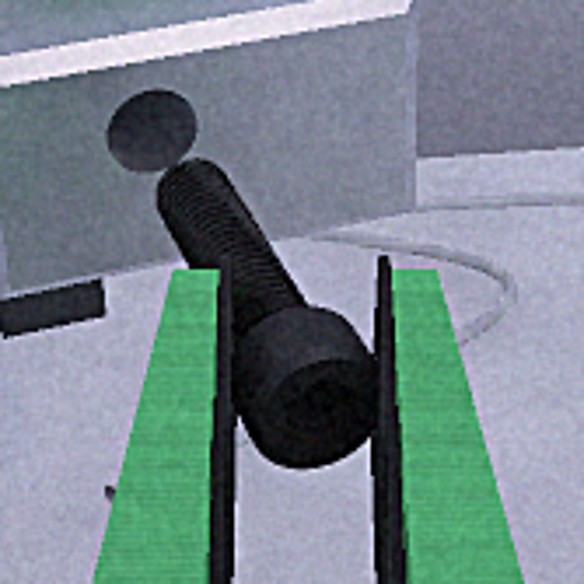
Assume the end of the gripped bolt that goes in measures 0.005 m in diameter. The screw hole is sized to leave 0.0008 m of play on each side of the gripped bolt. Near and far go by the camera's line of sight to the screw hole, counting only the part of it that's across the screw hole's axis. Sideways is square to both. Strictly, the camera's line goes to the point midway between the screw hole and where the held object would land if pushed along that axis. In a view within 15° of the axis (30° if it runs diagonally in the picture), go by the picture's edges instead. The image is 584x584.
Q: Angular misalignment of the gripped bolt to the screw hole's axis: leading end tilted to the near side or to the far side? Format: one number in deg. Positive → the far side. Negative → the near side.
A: 1.5
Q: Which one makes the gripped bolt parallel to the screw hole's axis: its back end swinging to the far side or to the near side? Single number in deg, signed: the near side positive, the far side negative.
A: -1.5
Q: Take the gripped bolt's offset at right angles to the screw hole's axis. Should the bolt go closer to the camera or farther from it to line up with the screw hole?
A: Farther
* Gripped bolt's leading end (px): (190, 190)
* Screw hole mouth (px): (152, 131)
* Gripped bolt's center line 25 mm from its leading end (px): (321, 412)
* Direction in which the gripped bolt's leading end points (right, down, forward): [-0.30, -0.45, 0.84]
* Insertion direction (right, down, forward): [-0.31, -0.47, 0.83]
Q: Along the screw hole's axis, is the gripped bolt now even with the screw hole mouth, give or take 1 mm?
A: No
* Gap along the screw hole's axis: 10.8 mm
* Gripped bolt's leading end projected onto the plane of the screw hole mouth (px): (146, 116)
